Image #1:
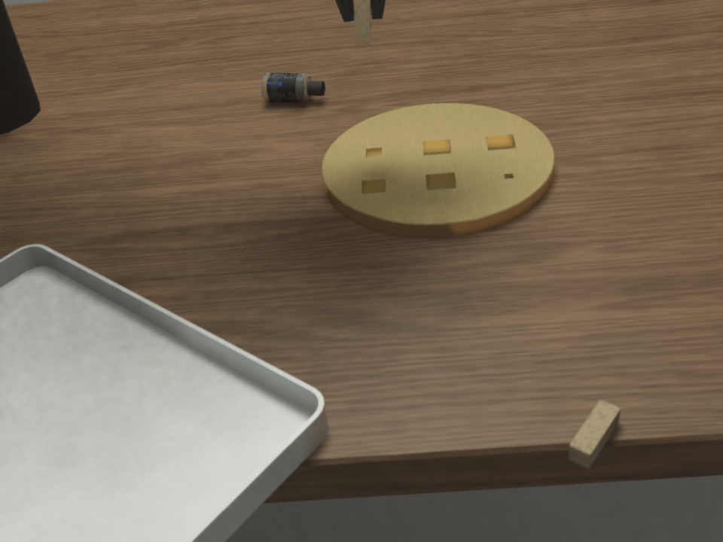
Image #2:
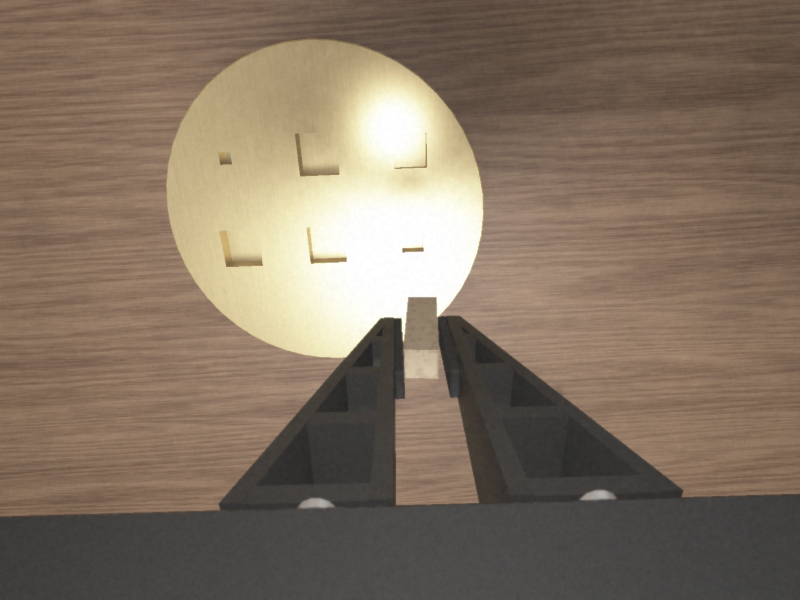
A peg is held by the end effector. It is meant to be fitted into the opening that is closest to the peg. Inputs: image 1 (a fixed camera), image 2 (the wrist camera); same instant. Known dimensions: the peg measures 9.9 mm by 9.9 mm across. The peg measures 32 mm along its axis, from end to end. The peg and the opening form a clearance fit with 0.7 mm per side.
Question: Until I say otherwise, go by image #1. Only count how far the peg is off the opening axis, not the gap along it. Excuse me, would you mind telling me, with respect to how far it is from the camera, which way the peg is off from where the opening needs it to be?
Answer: Too far from the camera
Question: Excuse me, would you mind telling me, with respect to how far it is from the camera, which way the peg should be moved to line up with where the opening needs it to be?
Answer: Nearer the camera
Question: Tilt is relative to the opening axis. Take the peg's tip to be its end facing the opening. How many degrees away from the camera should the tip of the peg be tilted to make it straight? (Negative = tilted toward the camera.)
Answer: 6°
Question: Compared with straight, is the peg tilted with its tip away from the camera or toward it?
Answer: It's tilted with its tip toward the camera.
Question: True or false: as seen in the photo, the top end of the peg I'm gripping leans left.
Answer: False
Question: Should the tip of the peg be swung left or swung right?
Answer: It should be swung right.
